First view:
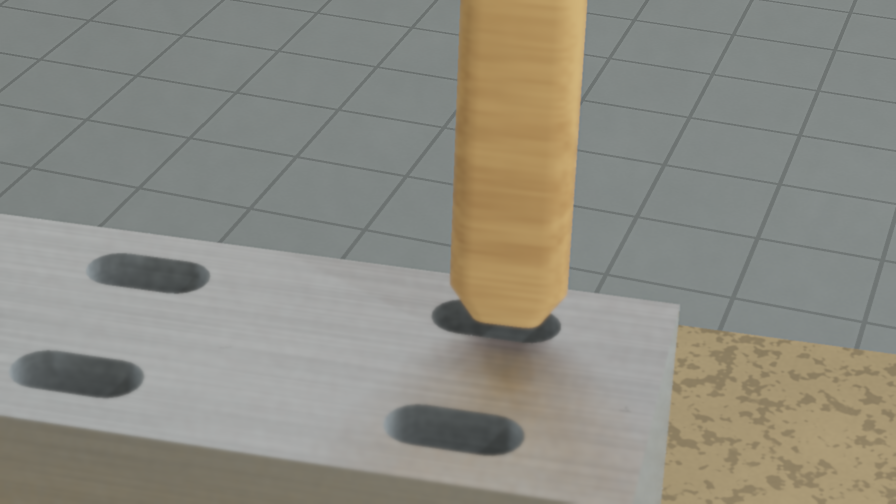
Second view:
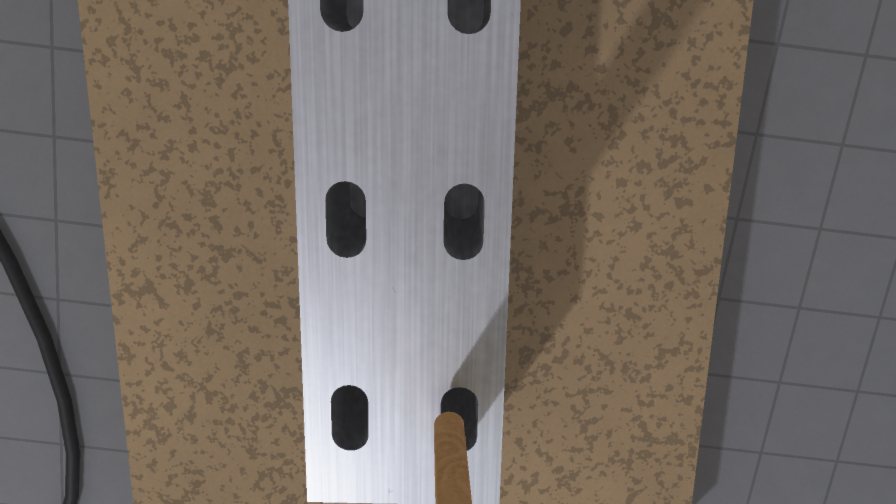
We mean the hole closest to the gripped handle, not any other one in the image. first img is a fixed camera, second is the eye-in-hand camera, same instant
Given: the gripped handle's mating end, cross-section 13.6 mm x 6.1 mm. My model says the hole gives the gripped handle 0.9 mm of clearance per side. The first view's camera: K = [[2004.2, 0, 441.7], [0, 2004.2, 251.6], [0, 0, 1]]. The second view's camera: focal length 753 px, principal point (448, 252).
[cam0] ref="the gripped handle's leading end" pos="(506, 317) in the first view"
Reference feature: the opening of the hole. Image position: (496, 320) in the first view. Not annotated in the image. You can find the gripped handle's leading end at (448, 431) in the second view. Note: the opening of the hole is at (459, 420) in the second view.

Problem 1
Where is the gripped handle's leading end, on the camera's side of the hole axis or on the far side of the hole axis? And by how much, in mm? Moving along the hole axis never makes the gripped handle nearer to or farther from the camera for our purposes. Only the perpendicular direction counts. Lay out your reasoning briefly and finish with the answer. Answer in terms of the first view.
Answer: The first view: leading end at (506, 317), hole at (496, 320)
The second view: leading end at (448, 431), hole at (459, 420)
Let g be the gap along the axis, d the offset away from the first view's camera, and s the offset to the right in the first view
s ≈ 1.2 mm
In the first view it looks 0.4 mm out along the axis: 0.85 g + 0.52 d = 0.4
In the second view it looks -2.2 mm across the axis (right is positive): 0.99 d + 0.14 s = -2.2
Solving: g = 1.9 mm, d = -2.4 mm
=> camera's side, 2.4 mm
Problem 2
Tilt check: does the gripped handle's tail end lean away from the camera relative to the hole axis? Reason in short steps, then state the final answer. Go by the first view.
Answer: If it were straight, the gripped handle would be seen about 59° from end-on
It's seen about 61° from end-on
Its tail end leans 61 - 59 = 2° away from the camera, so its leading end points towards the camera
=> yes
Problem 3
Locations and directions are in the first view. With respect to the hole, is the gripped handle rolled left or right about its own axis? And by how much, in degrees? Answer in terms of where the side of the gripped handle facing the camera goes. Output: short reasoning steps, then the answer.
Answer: Across its leading end, its midline runs from (472, 313) to (541, 321)
Matched to the hole, that would run from (472, 312) to (541, 322)
So it's rolled about 1° right
=> right, 1 degree
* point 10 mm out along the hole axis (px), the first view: (499, 246)
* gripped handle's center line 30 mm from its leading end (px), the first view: (519, 76)
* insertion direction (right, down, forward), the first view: [-0.02, 0.87, 0.49]
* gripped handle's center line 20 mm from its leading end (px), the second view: (451, 487)
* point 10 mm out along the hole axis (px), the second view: (459, 445)
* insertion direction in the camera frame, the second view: [0.01, -0.27, 0.96]
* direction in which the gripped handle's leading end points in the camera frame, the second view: [-0.03, -0.27, 0.96]
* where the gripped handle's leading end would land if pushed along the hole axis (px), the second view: (448, 427)
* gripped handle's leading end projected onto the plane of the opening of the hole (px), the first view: (506, 332)
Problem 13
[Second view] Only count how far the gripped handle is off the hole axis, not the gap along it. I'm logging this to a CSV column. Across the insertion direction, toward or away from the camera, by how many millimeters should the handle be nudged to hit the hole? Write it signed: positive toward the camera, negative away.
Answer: 1.6
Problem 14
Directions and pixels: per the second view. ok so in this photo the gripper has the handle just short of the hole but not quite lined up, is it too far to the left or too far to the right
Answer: too far to the left
